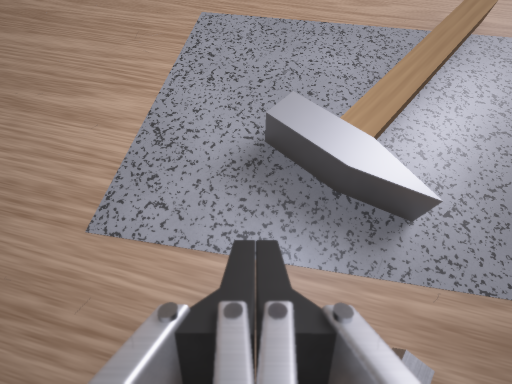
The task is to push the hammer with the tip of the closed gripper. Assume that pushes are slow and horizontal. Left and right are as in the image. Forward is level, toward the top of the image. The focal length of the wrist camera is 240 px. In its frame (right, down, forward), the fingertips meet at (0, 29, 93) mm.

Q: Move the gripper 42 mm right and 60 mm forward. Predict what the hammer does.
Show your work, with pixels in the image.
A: The push goes from (255, 266) to (338, 145).
In the image, it goes mostly up.
The center of mass is at (346, 134). Projected to the push's height, it's at (348, 130).
The push's line passes through the center of mass.
Pushing up, through the center of mass, slides it with almost no turn.
Answer: It slides along with almost no turn.
